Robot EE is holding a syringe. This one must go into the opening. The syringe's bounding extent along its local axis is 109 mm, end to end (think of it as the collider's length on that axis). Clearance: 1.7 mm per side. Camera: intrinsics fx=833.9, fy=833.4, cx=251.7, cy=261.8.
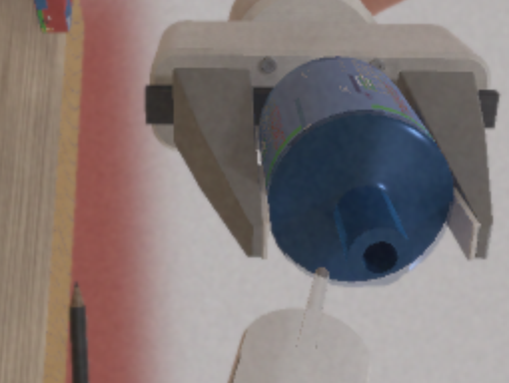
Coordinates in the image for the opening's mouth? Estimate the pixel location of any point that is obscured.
[380, 257]
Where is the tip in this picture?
[322, 273]
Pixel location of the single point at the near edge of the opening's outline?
[375, 242]
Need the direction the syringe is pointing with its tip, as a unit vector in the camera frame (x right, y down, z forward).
[0.20, -0.61, 0.77]
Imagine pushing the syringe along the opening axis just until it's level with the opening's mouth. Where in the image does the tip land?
[321, 270]
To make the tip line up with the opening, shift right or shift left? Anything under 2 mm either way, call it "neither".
right
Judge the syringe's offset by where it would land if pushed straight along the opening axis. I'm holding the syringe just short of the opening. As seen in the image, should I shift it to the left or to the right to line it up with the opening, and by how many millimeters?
To the right, 11.8 mm
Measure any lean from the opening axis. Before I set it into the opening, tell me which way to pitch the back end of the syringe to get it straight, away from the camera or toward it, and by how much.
Toward the camera by 7°
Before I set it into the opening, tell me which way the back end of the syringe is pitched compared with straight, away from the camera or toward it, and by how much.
Away from the camera by 7°
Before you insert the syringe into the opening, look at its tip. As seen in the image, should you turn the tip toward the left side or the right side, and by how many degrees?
The left side, 16 degrees
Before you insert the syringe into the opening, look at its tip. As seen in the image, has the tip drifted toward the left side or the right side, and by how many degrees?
The right side, 16 degrees
